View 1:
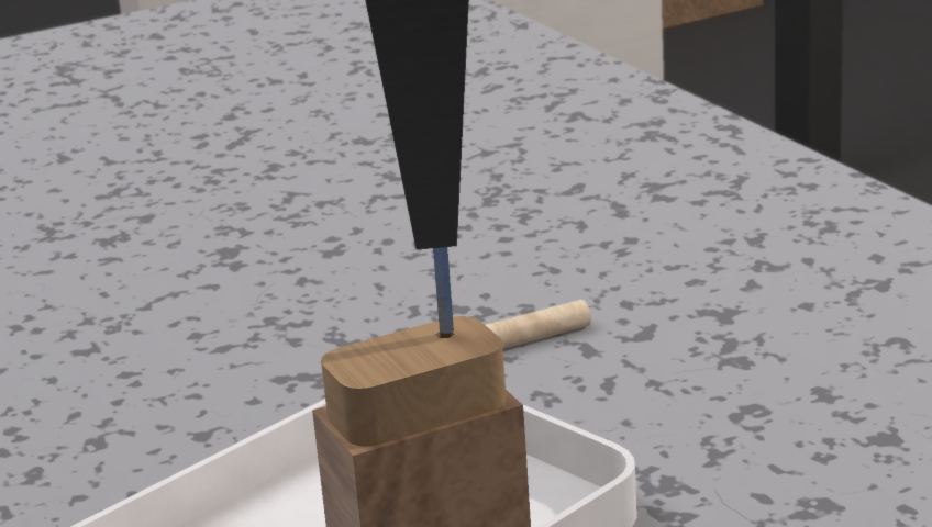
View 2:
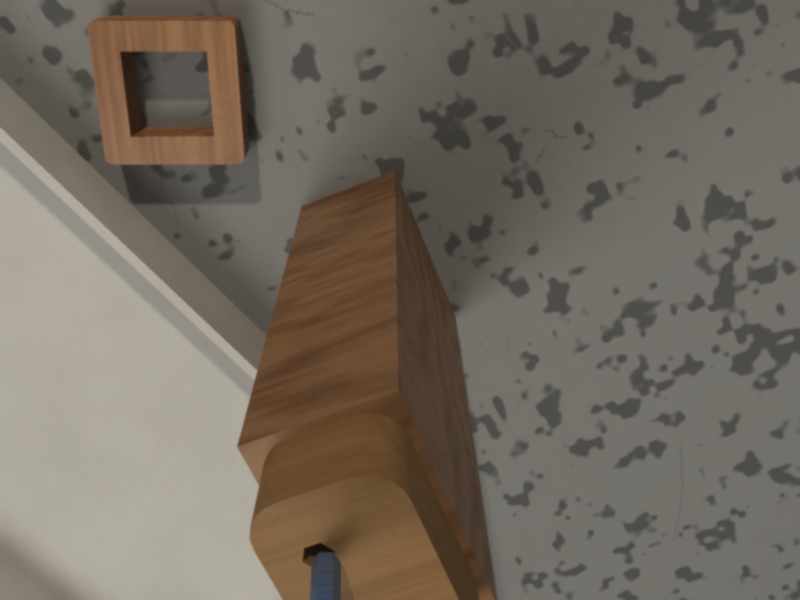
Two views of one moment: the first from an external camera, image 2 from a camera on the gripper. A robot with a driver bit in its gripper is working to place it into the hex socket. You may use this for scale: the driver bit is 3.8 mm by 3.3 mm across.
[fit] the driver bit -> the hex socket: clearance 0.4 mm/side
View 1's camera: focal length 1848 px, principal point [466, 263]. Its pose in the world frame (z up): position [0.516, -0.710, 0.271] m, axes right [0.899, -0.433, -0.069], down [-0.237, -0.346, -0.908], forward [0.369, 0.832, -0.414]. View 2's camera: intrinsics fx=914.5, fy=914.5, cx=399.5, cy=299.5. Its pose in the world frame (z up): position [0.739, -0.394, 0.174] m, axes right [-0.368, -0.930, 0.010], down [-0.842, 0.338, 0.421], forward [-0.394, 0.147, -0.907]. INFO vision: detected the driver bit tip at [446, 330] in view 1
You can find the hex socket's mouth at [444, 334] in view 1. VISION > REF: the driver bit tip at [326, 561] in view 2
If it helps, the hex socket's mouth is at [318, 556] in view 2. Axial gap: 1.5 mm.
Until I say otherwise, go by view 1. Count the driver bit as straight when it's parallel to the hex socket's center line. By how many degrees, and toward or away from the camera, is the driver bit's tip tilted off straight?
3 degrees, away from the camera.
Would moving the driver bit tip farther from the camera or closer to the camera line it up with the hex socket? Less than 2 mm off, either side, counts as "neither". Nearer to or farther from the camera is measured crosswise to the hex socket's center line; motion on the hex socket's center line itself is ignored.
neither
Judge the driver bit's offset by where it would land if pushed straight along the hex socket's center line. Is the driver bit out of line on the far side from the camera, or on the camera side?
On the camera side, 1.1 mm.
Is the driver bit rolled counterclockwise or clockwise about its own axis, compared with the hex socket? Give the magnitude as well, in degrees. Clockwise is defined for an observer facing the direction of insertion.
22° clockwise
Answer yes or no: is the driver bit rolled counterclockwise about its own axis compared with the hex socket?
no
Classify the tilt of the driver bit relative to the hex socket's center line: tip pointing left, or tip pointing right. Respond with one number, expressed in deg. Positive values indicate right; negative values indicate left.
0
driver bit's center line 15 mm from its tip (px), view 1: [442, 273]
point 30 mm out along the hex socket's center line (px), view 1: [434, 216]
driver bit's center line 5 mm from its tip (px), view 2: [325, 588]
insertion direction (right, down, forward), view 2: [-0.01, -0.42, 0.91]
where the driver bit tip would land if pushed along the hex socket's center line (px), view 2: [327, 553]
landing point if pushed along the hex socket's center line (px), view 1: [447, 336]
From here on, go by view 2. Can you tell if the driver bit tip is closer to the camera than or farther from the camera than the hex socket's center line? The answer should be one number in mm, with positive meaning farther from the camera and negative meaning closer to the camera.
-0.6
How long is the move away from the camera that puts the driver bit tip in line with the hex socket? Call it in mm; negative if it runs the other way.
0.6
